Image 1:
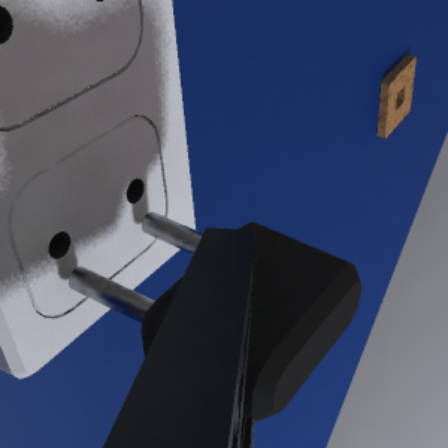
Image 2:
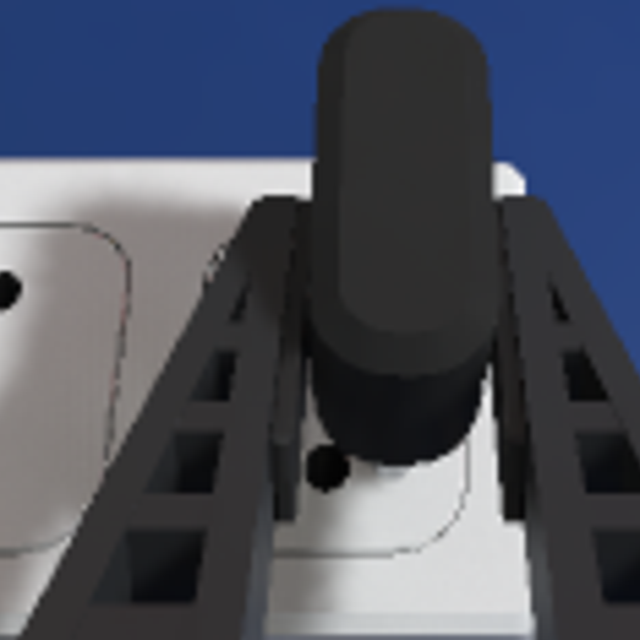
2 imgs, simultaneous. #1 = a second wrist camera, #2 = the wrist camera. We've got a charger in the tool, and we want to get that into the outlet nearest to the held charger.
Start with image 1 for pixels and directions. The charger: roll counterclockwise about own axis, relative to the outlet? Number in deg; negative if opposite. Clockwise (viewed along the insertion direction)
0

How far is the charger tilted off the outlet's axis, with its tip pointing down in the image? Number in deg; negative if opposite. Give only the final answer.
-1

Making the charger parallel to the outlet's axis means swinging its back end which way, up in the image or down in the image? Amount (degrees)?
up, 1°

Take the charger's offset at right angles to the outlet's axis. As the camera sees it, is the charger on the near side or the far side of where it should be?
the far side

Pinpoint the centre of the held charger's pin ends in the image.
(113, 248)

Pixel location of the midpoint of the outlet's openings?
(99, 216)

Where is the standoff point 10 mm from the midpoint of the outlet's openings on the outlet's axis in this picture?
(145, 236)

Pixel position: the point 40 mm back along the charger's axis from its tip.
(302, 335)

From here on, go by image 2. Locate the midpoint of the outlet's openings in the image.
(329, 376)

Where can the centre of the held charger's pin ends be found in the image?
(391, 368)

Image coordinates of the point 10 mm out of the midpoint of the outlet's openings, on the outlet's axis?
(325, 337)

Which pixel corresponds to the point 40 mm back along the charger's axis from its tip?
(403, 180)

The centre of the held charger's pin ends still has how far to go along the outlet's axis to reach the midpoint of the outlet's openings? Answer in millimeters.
1.4 mm

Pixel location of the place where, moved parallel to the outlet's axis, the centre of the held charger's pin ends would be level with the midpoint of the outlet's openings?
(391, 373)

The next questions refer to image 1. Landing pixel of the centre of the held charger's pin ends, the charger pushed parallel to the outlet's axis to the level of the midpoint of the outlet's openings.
(107, 245)

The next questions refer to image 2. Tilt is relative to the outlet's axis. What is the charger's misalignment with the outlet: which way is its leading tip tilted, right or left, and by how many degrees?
Left, 2 degrees

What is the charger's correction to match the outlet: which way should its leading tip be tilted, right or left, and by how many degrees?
Right, 2 degrees
